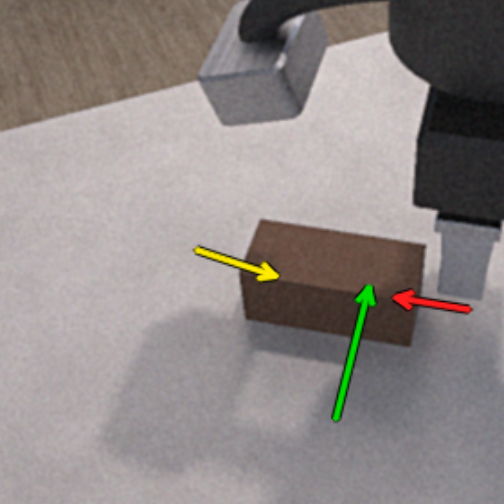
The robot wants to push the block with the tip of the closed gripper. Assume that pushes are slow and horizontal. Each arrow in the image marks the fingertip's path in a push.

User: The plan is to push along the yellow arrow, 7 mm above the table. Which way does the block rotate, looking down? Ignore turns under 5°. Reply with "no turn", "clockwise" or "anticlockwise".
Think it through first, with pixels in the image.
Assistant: The push goes from [197, 250] to [275, 276].
In the image, it goes mostly right.
The center of mass is at [334, 282]. Projected to the push's height, it's at [335, 295].
The push's line passes through the center of mass.
Pushing right, through the center of mass, slides it with almost no turn.
Answer: no turn
